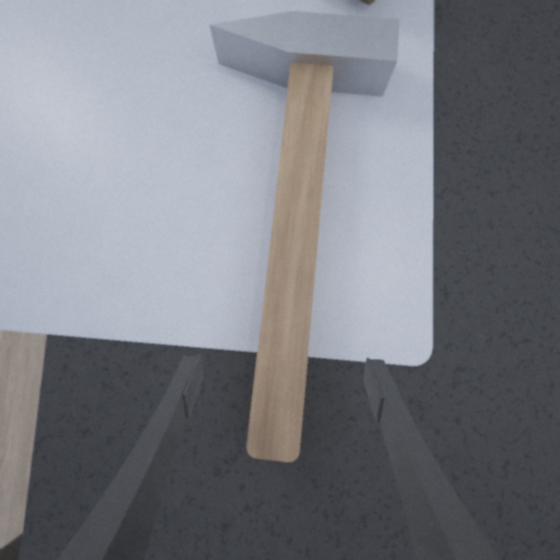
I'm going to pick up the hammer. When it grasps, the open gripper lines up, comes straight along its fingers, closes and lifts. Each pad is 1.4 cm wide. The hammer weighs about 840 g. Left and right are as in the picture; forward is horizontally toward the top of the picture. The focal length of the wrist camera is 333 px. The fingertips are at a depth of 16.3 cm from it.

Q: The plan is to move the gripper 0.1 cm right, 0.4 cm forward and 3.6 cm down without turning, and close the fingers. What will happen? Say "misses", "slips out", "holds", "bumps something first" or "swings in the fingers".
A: swings in the fingers
